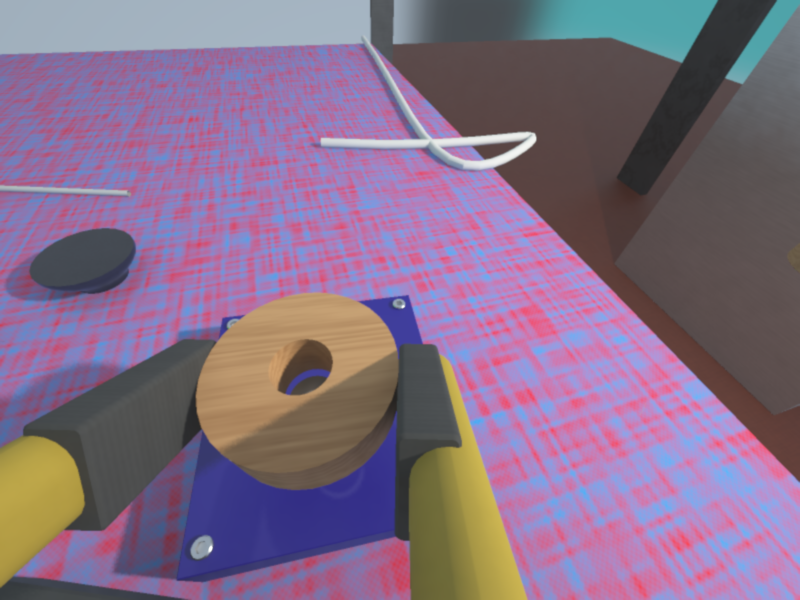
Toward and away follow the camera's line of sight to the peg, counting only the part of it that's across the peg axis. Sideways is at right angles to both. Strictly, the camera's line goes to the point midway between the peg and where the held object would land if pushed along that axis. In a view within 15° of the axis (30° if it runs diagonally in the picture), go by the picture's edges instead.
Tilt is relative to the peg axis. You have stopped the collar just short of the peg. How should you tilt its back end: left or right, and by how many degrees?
Right, 2.4°
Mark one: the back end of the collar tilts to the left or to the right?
left
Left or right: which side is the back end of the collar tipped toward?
Left
